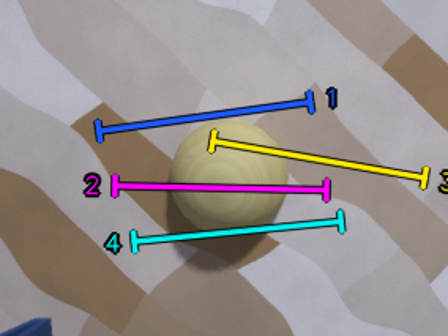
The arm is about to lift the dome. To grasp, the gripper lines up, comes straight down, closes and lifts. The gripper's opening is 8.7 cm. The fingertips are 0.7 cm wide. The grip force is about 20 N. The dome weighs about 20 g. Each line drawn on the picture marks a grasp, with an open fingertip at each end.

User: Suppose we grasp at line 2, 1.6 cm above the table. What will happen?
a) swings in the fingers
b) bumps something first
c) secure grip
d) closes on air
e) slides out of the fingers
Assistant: e
